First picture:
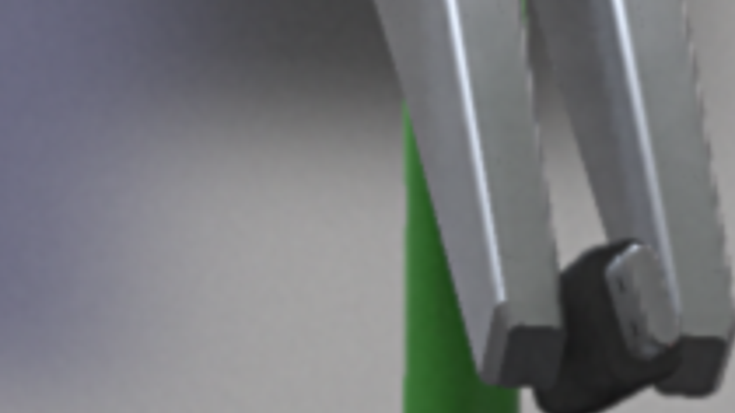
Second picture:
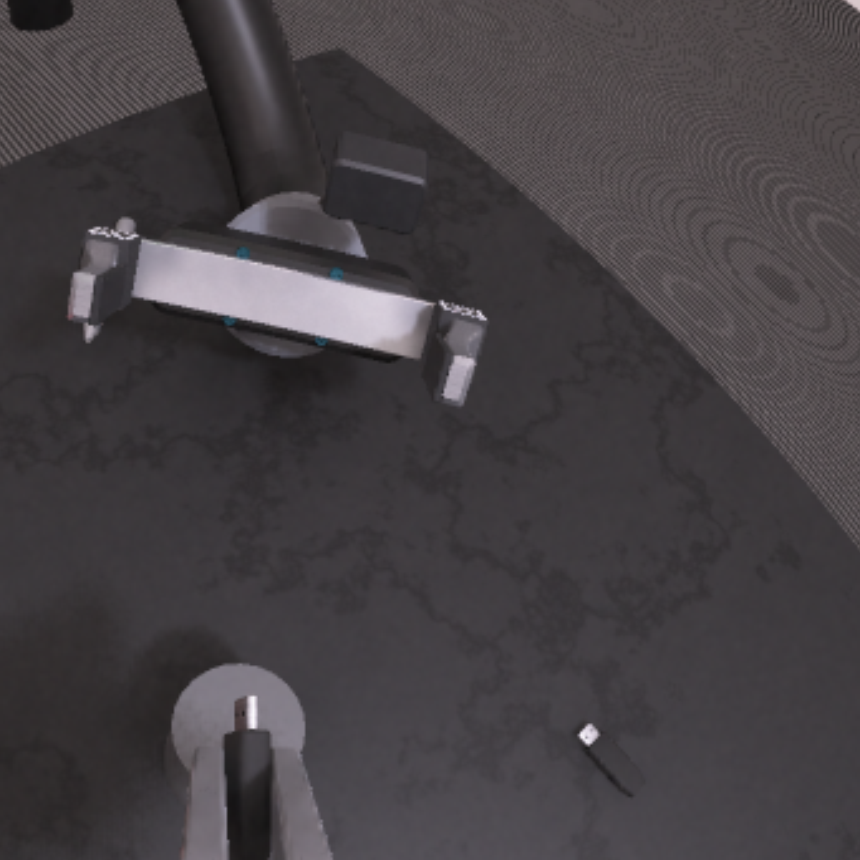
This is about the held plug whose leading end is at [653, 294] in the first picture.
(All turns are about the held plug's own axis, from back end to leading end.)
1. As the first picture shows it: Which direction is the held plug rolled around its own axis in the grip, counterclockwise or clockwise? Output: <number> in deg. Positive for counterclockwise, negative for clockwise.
19
